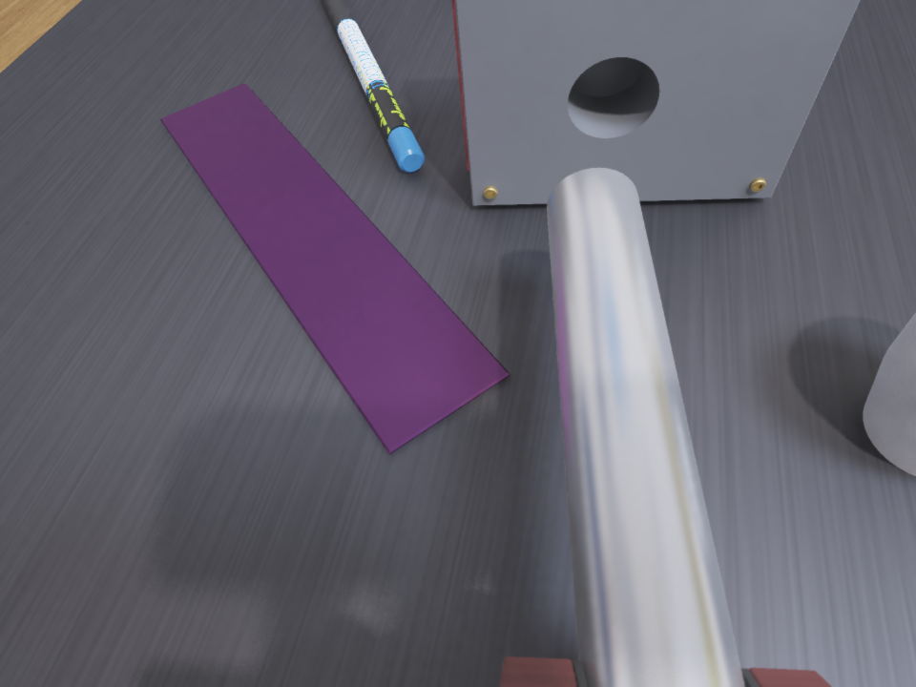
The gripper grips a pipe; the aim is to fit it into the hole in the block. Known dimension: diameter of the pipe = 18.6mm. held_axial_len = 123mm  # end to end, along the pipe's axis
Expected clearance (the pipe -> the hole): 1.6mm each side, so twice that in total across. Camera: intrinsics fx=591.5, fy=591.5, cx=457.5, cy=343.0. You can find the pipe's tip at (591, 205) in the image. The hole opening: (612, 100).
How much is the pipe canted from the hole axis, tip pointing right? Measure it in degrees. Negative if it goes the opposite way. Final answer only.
-1
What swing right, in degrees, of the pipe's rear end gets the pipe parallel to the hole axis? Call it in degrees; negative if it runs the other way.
-1
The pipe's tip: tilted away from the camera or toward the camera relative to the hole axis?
away
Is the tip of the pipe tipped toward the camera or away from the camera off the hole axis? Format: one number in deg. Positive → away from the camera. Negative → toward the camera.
3
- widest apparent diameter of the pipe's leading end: 92 px
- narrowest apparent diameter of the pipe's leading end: 69 px
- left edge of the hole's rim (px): (568, 110)
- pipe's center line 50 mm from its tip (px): (621, 412)
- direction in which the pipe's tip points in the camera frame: [0.05, -0.79, 0.61]
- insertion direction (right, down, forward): [0.06, -0.82, 0.57]
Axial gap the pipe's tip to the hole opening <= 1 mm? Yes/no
no
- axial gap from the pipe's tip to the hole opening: 37.3 mm
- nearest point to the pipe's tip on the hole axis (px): (629, 206)
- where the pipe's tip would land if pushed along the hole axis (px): (580, 99)
